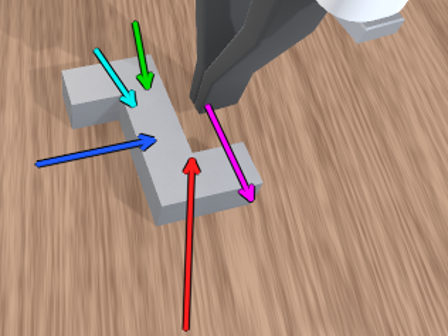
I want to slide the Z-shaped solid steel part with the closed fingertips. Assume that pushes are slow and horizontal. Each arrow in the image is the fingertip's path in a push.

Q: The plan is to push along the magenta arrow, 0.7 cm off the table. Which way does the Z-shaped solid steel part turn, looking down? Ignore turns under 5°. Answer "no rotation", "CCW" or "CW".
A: CW
